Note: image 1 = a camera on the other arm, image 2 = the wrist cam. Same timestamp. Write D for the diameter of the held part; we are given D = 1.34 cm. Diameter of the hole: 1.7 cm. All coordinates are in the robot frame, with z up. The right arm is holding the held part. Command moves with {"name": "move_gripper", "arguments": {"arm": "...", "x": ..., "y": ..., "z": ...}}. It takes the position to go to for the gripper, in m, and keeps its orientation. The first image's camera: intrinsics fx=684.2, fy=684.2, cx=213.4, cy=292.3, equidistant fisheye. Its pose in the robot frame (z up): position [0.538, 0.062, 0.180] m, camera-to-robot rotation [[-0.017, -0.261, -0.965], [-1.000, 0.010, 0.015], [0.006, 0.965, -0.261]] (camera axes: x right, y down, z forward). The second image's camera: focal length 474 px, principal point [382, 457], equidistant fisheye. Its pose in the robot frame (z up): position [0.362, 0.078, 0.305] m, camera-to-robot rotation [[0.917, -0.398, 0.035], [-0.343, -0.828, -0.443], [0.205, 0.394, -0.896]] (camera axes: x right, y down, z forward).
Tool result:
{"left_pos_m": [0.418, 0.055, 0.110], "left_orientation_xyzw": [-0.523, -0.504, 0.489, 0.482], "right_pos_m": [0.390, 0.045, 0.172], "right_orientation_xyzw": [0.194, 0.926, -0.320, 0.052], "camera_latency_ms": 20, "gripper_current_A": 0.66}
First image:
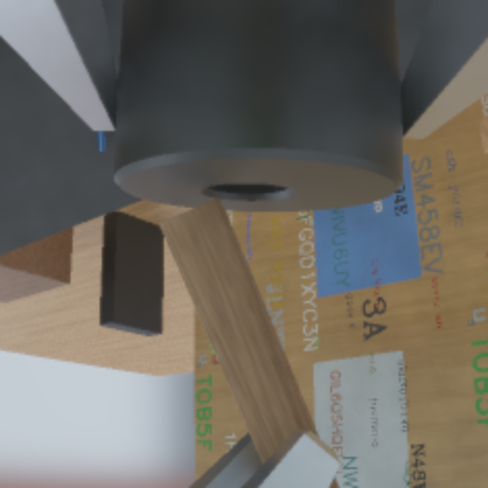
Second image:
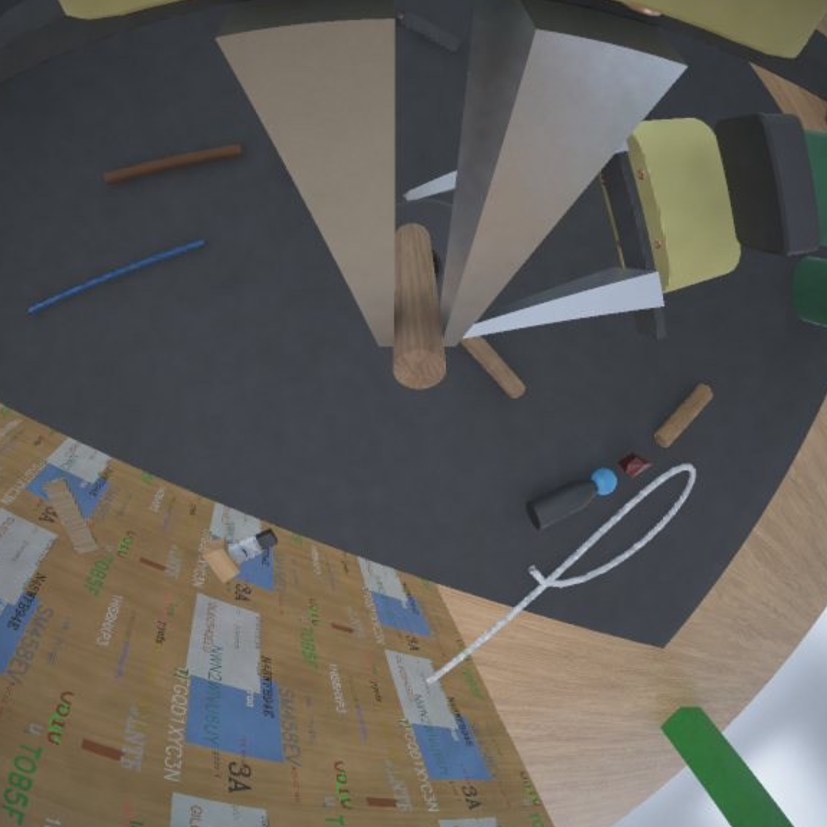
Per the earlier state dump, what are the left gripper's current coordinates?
[0.418, 0.055, 0.110]
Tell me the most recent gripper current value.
0.66 A
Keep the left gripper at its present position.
{"name": "move_gripper", "arguments": {"arm": "left", "x": 0.418, "y": 0.055, "z": 0.110}}
